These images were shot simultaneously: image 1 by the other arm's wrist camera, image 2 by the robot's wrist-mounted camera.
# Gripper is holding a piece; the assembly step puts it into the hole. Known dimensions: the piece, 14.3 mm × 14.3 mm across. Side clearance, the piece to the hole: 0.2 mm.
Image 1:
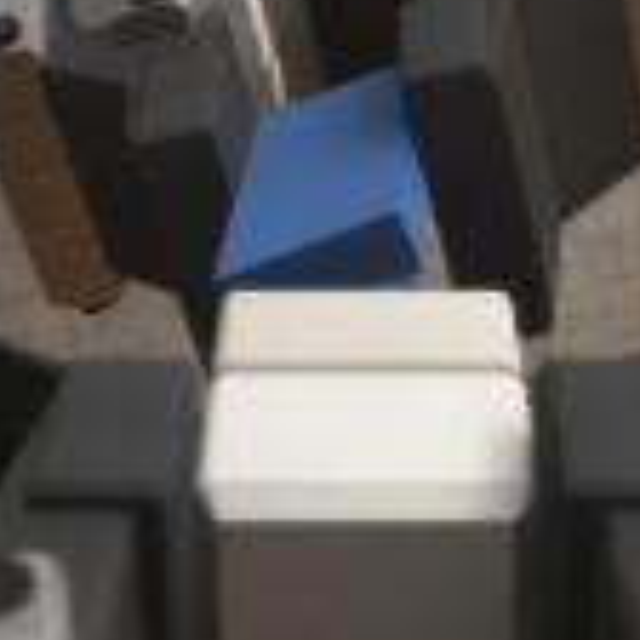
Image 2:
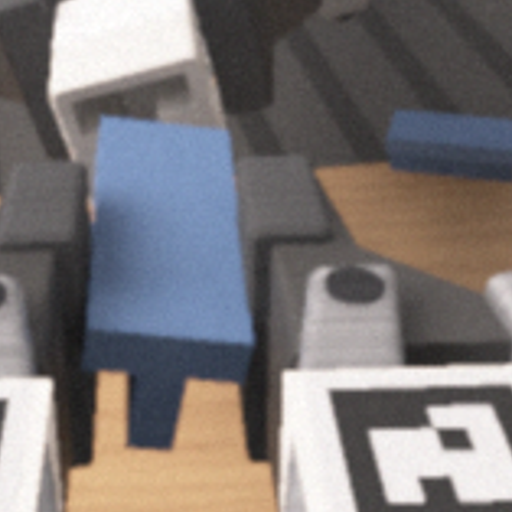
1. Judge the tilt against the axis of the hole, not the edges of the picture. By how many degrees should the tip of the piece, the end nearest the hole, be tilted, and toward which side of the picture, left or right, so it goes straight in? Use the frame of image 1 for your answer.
2° to the right
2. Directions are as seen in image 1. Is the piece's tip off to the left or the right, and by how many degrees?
The left, 2°
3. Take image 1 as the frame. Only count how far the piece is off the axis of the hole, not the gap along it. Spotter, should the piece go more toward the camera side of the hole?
No
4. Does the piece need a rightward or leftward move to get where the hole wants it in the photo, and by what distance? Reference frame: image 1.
Rightward, 1.6 mm
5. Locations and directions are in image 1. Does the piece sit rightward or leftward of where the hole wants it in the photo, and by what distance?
Leftward, 1.6 mm
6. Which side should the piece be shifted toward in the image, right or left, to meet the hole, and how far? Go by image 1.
Right, 1.6 mm
